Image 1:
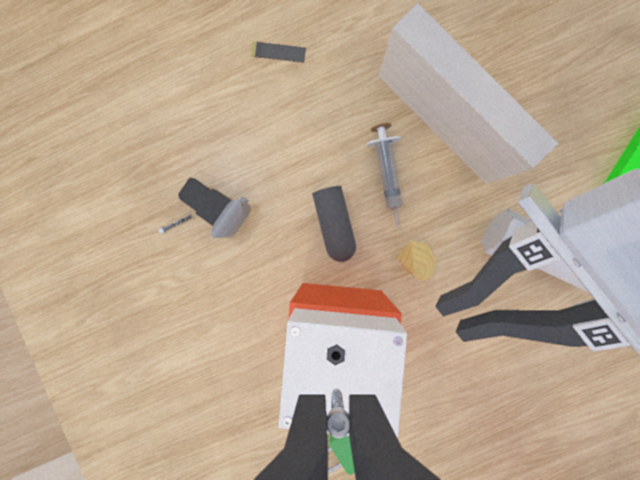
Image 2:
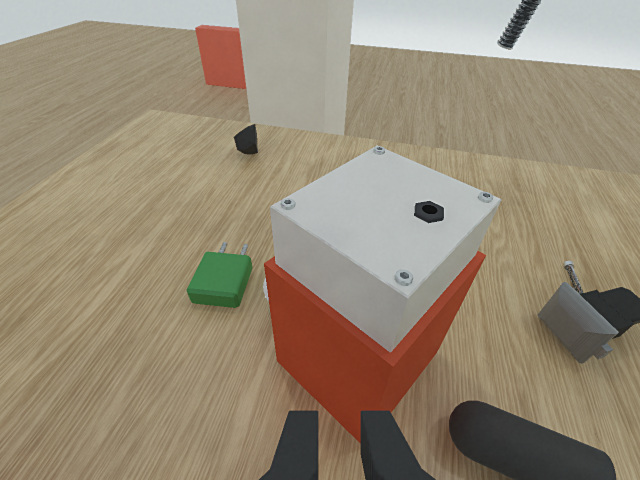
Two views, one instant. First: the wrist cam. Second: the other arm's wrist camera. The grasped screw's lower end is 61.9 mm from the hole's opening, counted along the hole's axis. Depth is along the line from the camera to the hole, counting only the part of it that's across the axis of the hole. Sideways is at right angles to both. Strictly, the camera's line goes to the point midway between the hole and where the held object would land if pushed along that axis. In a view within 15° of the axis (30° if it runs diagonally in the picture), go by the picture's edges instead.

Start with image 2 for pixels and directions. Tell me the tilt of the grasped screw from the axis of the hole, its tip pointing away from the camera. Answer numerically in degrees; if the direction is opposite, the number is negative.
+4
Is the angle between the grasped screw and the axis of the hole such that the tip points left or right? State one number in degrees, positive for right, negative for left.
-13
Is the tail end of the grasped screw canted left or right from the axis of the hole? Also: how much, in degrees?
Right, 13 deg
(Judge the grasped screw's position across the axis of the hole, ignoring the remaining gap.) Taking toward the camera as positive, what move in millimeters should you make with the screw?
-1.4 mm
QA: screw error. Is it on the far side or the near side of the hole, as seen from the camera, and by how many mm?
Near side, 1.4 mm
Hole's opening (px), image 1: (335, 355)
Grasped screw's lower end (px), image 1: (336, 394)
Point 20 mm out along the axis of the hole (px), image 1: (336, 369)
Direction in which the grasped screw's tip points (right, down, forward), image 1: [0.04, 0.23, 0.97]
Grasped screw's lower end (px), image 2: (504, 46)
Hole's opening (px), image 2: (429, 209)
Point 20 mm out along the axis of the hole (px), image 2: (442, 167)
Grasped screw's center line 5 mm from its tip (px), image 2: (515, 26)
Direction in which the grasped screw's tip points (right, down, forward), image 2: [-0.20, 0.60, 0.77]
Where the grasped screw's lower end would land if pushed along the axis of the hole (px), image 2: (445, 215)
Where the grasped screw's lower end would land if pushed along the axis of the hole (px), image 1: (335, 345)
